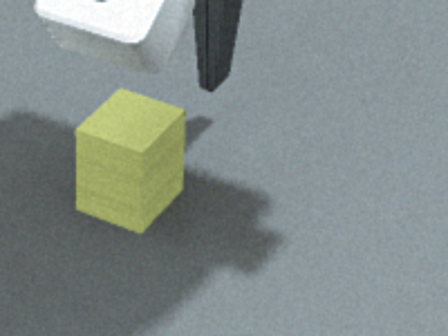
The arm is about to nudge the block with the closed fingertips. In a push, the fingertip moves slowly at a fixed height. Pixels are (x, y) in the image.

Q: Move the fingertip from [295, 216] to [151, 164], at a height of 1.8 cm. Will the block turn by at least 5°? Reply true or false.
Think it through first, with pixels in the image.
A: In the image, it goes mostly left.
The center of mass is at [130, 160].
The push's line passes through the center of mass.
Pushing left, through the center of mass, slides it with almost no turn.
Answer: false
